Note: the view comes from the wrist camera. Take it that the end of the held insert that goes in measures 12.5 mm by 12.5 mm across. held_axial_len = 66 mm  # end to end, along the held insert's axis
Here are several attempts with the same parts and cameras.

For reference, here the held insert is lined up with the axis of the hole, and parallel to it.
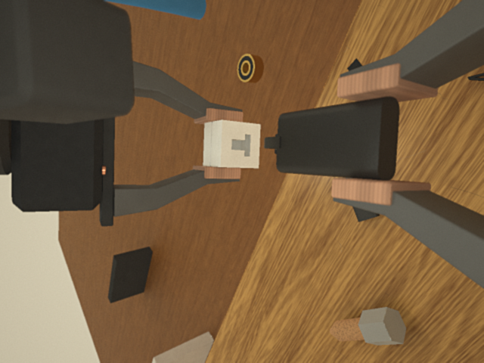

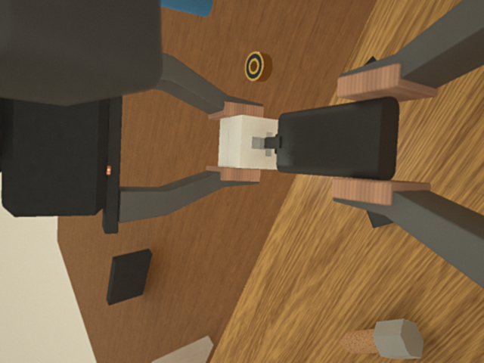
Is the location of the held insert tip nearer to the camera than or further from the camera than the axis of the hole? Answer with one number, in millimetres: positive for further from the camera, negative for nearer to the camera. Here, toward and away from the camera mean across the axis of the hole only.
1.9
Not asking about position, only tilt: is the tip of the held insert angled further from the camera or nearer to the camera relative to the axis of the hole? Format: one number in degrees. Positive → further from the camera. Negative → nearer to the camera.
0
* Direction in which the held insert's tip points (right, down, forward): [-0.53, -0.07, 0.84]
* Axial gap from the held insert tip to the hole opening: 5.7 mm

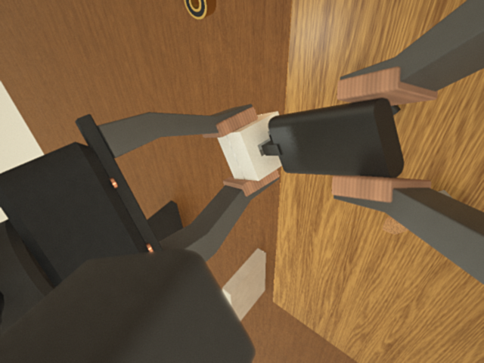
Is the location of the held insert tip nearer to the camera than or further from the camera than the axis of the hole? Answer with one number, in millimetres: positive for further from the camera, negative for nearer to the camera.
0.2
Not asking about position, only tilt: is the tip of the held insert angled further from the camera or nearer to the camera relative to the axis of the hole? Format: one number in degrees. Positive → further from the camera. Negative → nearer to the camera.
0
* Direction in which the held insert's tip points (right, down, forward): [-0.56, -0.05, 0.83]
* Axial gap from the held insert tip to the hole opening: 0.2 mm

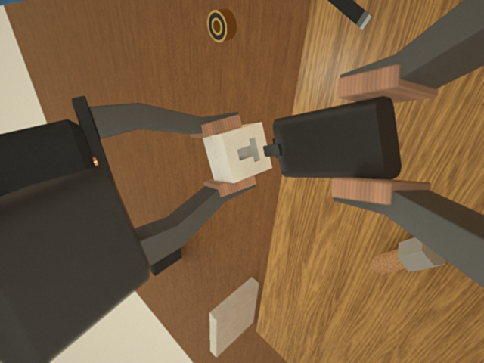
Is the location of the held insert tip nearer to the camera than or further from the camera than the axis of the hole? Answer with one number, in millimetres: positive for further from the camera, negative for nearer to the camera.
4.4
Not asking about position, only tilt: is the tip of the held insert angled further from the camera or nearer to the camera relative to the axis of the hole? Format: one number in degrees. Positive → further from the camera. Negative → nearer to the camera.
-1
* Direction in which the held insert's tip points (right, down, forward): [-0.54, -0.02, 0.84]
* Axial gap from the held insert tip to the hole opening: 14.5 mm

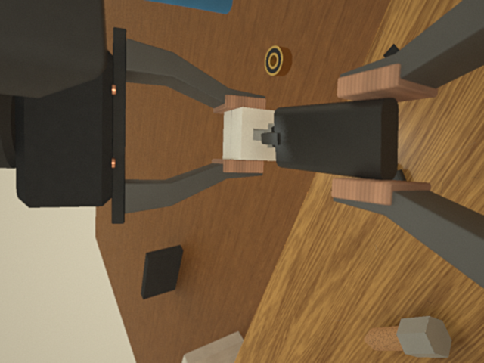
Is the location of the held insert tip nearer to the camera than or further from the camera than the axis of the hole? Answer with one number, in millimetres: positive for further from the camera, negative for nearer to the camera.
-1.6
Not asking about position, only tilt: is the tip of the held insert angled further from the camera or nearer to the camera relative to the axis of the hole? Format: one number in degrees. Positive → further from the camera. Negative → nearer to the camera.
-7
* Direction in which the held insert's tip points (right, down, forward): [-0.57, -0.12, 0.81]
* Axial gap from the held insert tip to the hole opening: 7.0 mm

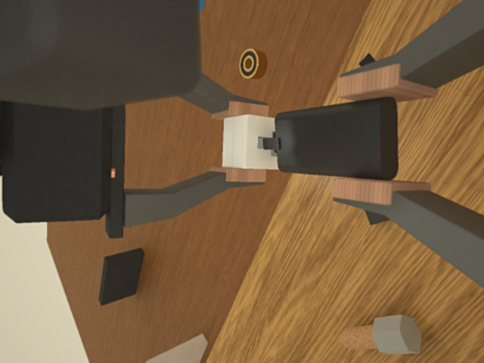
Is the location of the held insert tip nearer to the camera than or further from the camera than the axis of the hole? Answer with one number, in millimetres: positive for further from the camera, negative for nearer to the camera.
0.2
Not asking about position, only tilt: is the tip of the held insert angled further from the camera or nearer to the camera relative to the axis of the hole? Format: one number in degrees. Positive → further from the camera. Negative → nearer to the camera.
1
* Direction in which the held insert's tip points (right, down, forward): [-0.55, -0.07, 0.83]
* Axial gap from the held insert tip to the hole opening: 1.7 mm
